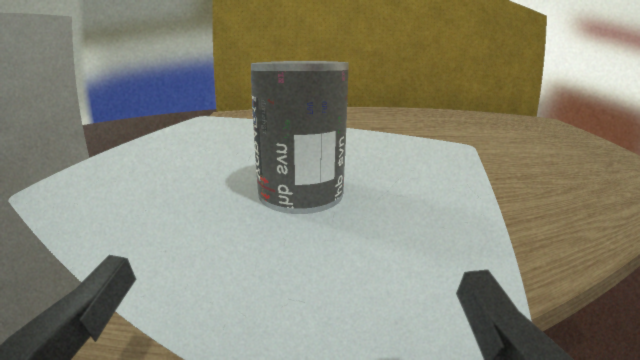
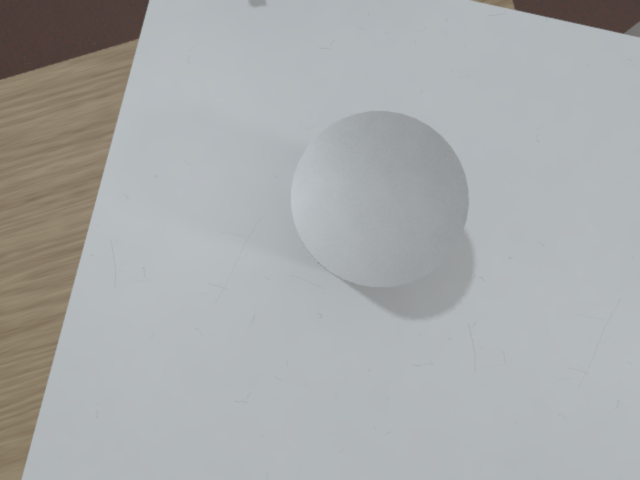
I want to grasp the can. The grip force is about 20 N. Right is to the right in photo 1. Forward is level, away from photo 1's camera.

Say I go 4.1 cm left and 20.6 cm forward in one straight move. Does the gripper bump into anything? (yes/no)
yes
